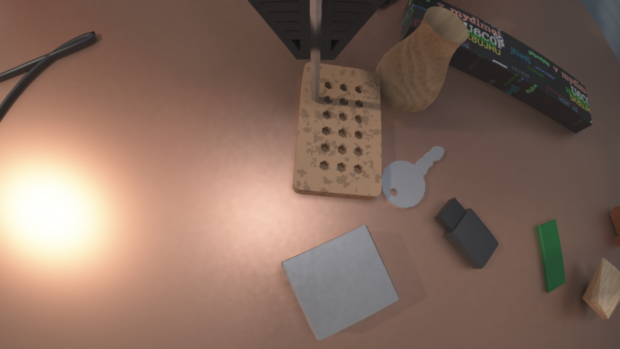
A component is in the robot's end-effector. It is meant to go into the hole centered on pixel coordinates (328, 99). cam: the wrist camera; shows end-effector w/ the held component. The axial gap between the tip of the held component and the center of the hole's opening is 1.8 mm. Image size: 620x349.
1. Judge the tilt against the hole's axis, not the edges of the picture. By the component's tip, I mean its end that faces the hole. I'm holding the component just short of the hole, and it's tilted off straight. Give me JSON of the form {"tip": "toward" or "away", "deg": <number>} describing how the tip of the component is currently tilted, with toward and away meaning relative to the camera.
{"tip": "away", "deg": 4.1}
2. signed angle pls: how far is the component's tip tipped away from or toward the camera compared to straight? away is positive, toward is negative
+4.1°
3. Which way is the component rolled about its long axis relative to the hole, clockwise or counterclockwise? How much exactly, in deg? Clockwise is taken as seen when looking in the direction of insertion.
Hard to tell from this view: probably between 8.0° clockwise and 26.0° counterclockwise. I'd look again from closer, or from another side.
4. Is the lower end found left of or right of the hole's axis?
Left
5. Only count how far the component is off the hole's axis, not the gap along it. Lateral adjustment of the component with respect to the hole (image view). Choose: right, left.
Right
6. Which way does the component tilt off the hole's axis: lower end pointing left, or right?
Right
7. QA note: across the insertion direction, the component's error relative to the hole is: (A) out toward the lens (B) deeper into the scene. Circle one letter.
A
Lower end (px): (315, 98)
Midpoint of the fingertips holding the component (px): (315, 52)
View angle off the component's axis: 28.1°
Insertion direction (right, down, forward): [-0.12, 0.27, 0.95]
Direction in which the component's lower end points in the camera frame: [0.01, 0.24, 0.97]
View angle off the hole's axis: 31.7°
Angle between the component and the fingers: 18.2°
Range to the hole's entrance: 15.0 cm
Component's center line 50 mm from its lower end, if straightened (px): (334, 26)
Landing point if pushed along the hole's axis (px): (314, 100)
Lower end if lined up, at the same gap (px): (328, 97)
